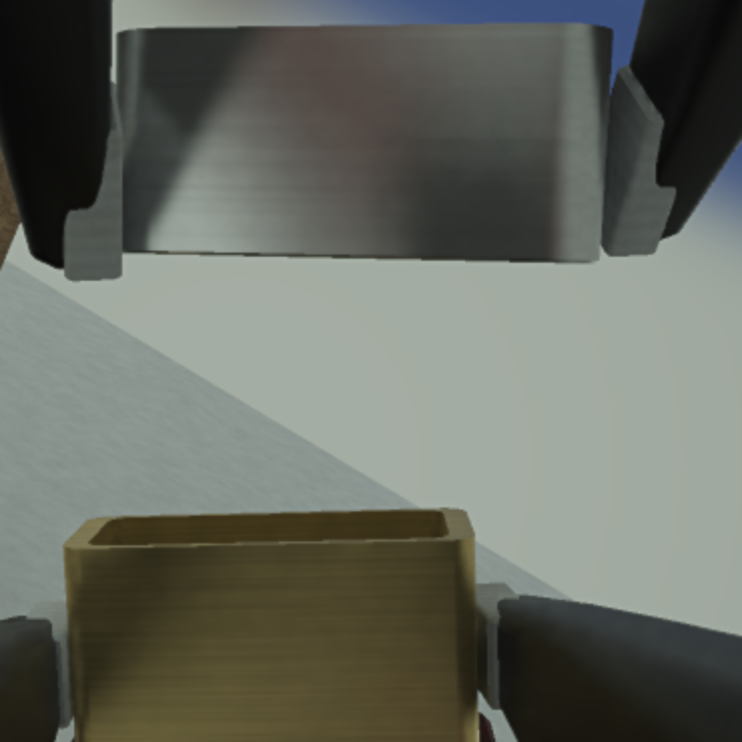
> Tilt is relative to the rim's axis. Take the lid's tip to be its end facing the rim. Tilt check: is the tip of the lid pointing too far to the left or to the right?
left
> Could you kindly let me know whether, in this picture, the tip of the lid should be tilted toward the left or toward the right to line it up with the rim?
The tip should be tilted toward the right.
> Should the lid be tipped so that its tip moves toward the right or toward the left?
Its tip should move toward the right.
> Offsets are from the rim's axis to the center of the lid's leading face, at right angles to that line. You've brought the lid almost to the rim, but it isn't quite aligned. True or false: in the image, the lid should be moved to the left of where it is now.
True
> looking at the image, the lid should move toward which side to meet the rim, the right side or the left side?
the left side
